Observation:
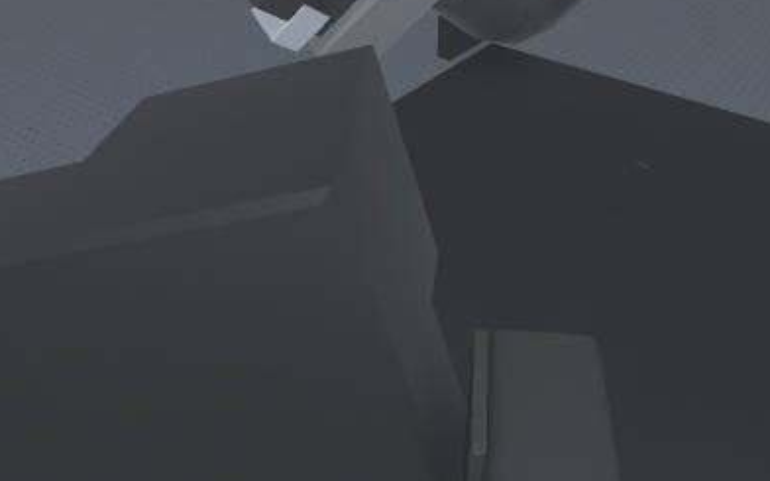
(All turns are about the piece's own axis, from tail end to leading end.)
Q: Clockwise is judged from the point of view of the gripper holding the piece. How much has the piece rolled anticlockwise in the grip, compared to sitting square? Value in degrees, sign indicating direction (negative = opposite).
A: 17
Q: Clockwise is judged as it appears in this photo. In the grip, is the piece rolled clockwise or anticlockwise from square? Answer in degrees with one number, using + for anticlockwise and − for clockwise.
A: 17
